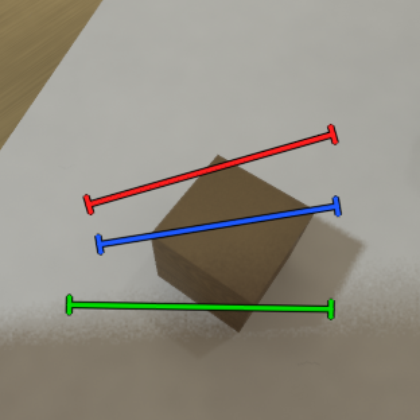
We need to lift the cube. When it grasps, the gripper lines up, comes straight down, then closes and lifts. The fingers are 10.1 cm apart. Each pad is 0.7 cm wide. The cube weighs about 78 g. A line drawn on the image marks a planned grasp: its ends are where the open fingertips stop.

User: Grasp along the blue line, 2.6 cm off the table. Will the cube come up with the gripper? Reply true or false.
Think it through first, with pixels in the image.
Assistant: Open fingertips: [99, 244] and [336, 206]
Way in: clear.
The fingers overlap it by 1.8 cm from their tips.
They meet a corner or a slope.
That's too steep for friction to hold.
Answer: false
